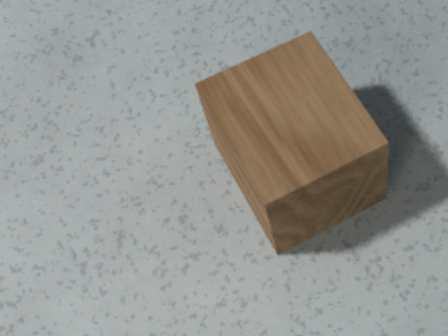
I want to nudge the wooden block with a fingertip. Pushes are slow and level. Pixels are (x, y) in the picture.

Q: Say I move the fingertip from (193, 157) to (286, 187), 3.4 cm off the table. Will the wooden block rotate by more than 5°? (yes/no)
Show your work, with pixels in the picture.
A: In the picture, it goes mostly right.
The center of mass is at (294, 143). Projected to the push's height, it's at (292, 131).
The push's line passes below the center of mass.
Pushing right, below the center of mass, turns it counterclockwise.
Answer: yes
